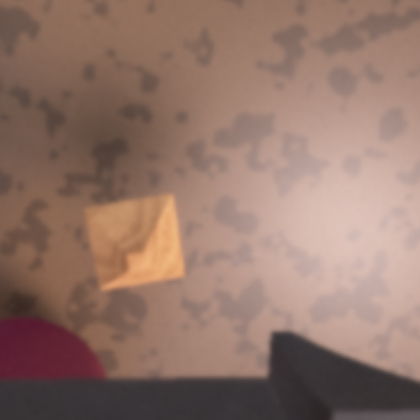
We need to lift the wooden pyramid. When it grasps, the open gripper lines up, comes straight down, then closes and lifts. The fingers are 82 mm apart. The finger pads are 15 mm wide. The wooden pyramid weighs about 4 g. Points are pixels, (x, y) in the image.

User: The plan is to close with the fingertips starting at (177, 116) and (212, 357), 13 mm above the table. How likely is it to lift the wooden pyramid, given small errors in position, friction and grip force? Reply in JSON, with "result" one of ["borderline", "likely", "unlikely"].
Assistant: {"result": "unlikely"}
